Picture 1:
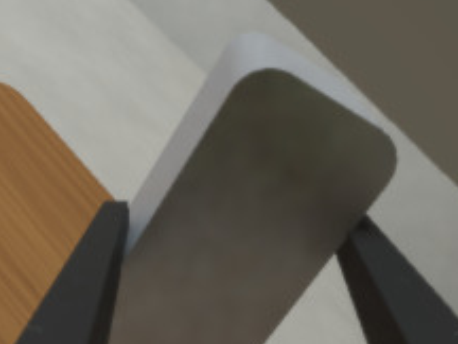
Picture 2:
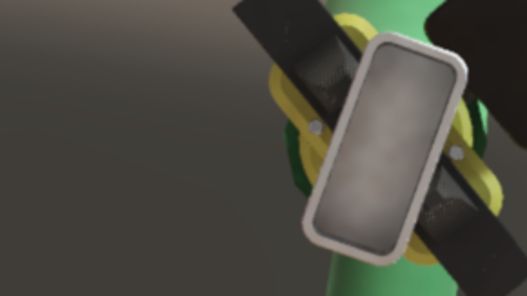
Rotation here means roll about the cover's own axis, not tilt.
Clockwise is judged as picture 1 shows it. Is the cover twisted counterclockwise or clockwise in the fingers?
Clockwise

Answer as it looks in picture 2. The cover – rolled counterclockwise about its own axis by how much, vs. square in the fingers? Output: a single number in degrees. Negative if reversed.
+31

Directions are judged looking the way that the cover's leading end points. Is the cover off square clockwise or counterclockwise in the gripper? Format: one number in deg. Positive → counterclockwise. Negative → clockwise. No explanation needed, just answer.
-31
